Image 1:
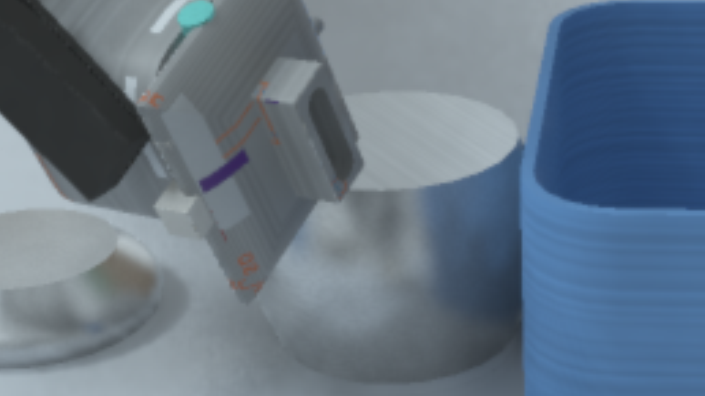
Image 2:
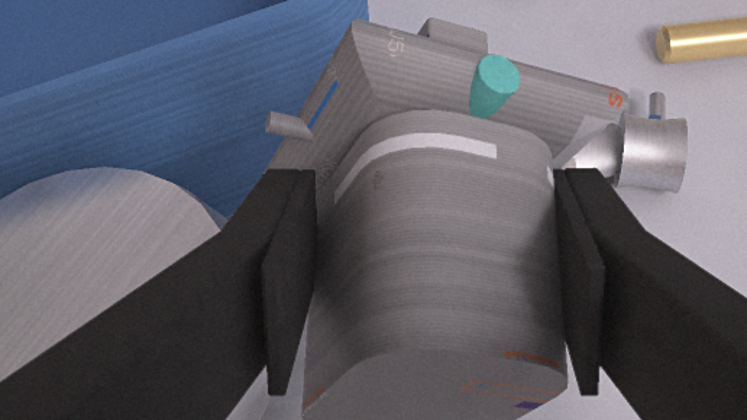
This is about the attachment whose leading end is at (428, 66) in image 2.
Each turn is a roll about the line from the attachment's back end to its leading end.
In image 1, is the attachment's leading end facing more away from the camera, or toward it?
Toward
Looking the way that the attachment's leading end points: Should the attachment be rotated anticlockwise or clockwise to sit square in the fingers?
Anticlockwise
